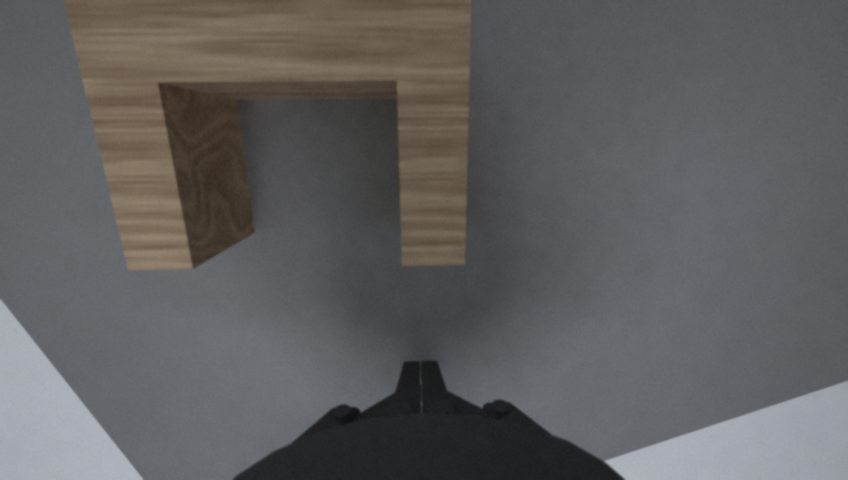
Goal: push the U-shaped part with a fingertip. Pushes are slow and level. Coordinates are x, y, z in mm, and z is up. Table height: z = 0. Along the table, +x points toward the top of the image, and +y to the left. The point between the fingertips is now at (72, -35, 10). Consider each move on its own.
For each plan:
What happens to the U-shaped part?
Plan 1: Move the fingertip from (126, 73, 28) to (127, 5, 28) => It slides, and turns counterclockwise by about 20° (seen from above).
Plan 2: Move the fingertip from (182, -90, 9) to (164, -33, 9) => It slides along with almost no turn.
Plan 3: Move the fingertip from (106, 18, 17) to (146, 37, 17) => It slides, and turns clockwise by about 35° (seen from above).
